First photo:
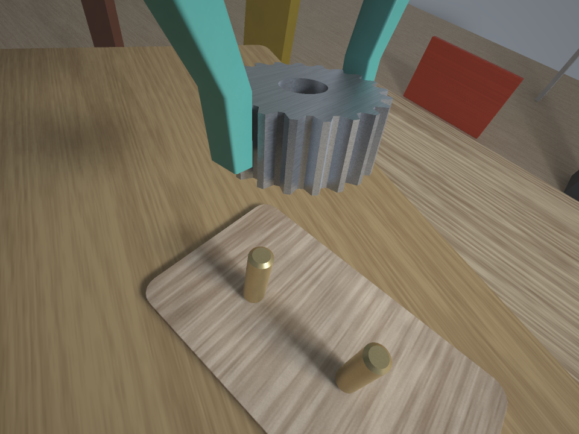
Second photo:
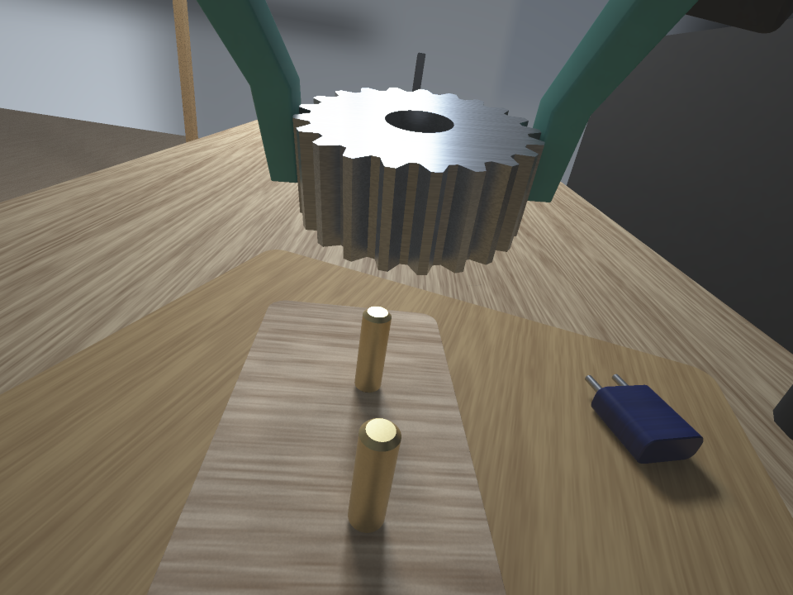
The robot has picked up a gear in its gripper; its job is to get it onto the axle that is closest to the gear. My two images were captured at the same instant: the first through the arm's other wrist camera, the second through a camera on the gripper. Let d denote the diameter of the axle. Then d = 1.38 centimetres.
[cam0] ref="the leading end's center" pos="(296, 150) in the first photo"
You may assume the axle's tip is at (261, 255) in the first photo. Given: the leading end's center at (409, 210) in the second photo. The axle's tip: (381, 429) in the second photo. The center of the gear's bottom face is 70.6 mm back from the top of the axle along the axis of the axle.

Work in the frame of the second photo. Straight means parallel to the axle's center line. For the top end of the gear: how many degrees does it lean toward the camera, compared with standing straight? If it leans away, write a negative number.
+11°
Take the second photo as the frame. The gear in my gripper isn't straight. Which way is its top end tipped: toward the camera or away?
Toward the camera.
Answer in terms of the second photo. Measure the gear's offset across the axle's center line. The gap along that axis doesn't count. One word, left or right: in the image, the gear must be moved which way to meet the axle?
right
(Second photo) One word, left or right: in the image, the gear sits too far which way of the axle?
left
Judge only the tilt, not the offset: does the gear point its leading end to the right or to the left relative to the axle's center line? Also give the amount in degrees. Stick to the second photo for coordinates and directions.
2° right
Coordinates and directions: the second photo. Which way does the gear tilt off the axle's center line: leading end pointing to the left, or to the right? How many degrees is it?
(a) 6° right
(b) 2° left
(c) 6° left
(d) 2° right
d
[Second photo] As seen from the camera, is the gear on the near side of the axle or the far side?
far
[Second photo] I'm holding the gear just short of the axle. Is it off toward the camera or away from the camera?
It's off away from the camera.
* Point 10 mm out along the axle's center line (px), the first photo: (263, 244)
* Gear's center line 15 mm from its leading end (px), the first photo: (301, 106)
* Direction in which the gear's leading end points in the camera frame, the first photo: [-0.08, 0.76, 0.64]
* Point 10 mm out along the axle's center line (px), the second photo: (384, 406)
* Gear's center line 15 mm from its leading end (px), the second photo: (416, 150)
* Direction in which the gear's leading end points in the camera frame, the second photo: [-0.08, 0.76, 0.64]
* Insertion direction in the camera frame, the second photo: [-0.14, 0.87, 0.48]
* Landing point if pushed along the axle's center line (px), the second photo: (376, 419)
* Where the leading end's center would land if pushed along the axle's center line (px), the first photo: (269, 258)
